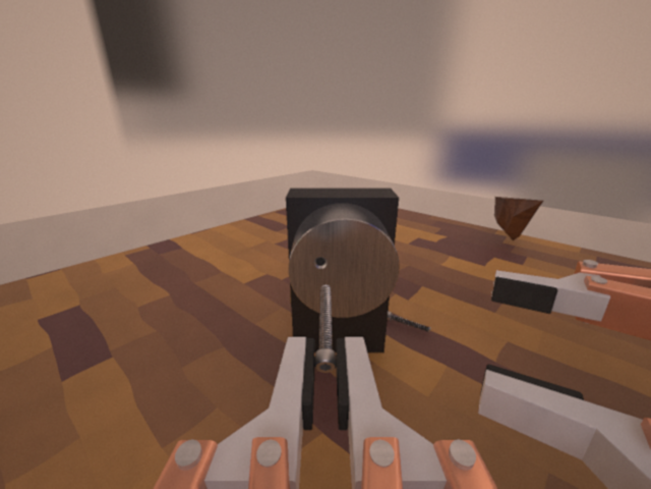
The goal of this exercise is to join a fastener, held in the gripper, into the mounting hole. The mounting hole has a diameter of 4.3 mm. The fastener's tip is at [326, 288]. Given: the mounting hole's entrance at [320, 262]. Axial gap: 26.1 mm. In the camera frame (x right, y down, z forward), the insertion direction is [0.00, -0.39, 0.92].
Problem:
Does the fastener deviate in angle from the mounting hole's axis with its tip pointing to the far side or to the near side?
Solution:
near side

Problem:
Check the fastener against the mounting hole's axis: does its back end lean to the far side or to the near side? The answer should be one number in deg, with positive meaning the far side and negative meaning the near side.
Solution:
13

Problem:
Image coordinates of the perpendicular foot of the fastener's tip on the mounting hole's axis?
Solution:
[319, 293]

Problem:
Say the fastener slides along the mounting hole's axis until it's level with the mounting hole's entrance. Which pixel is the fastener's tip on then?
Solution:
[325, 258]

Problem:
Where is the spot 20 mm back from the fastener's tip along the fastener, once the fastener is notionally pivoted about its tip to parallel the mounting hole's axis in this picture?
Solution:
[326, 322]

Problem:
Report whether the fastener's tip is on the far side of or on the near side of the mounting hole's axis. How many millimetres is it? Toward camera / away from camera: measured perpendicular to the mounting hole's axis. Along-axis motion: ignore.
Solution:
2.4 mm to the near side

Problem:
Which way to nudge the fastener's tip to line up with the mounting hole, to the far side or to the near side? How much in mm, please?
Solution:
2.4 mm to the far side

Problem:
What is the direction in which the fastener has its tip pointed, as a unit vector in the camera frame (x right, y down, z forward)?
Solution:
[0.01, -0.58, 0.81]

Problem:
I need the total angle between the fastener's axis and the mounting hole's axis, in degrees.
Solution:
13
